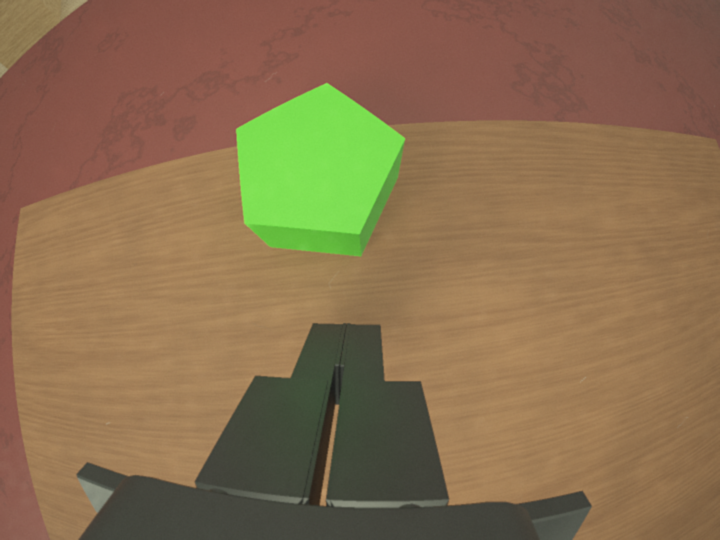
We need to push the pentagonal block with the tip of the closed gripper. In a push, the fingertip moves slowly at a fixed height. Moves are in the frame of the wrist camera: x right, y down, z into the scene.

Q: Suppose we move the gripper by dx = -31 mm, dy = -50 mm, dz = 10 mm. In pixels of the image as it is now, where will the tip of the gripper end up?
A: (283, 229)

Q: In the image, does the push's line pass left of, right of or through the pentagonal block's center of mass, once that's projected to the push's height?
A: Left of it

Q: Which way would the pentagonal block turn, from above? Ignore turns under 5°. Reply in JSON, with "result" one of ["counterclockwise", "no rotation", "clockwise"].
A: {"result": "clockwise"}

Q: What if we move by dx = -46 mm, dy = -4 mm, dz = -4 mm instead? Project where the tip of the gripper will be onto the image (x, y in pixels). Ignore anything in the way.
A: (244, 330)

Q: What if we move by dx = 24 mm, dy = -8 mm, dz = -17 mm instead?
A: (406, 327)

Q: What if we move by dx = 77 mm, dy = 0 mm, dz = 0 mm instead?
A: (510, 335)
